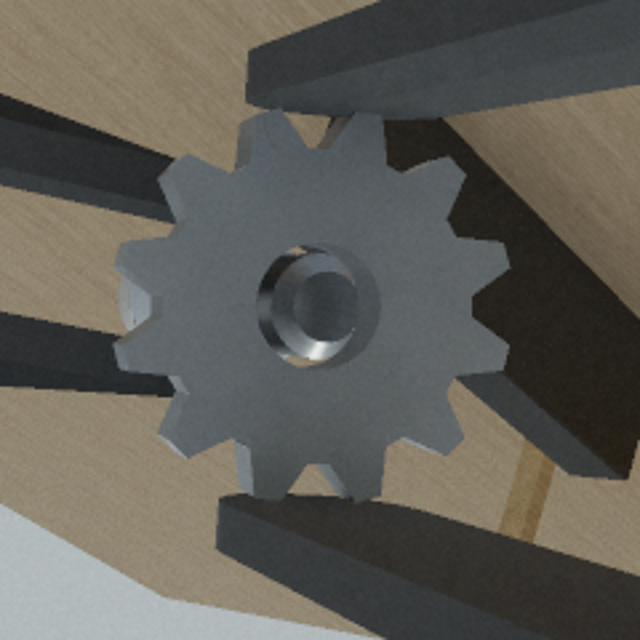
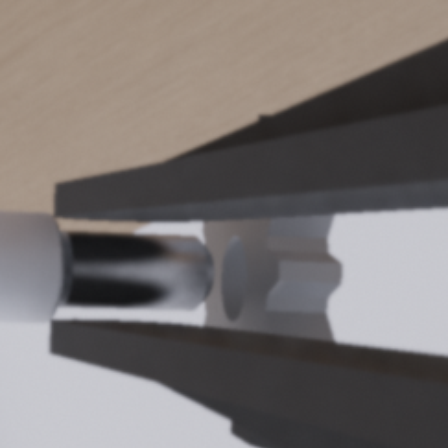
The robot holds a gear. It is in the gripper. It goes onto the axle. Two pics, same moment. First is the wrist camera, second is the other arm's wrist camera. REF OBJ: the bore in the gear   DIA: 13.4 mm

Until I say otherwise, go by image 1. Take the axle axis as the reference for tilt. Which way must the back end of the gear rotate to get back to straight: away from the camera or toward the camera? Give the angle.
Away from the camera, 7.9°

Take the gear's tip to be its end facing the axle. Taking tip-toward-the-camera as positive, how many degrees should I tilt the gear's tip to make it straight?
7.9 degrees

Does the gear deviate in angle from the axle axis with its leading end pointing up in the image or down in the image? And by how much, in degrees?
Down, 0.7 degrees

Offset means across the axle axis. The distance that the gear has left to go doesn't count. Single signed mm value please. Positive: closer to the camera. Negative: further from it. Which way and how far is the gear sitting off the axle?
4.5

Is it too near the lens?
Yes

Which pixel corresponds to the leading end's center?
[299, 306]

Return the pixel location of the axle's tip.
[327, 307]

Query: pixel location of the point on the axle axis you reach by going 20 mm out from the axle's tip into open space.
[400, 311]

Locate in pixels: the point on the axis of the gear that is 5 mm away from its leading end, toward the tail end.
[310, 306]

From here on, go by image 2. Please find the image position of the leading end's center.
[233, 278]

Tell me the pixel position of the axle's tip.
[204, 273]

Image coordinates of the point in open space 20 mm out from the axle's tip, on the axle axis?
[319, 277]

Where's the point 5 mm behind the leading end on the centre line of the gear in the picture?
[265, 280]

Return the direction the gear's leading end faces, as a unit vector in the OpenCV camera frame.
[-1.00, -0.04, -0.06]

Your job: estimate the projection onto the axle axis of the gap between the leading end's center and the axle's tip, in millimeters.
3.0 mm

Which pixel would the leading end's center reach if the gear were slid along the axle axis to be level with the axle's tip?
[215, 278]

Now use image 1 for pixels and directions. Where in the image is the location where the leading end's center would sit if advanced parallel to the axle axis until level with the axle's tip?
[290, 305]

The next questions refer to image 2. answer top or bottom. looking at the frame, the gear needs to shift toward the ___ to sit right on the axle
top
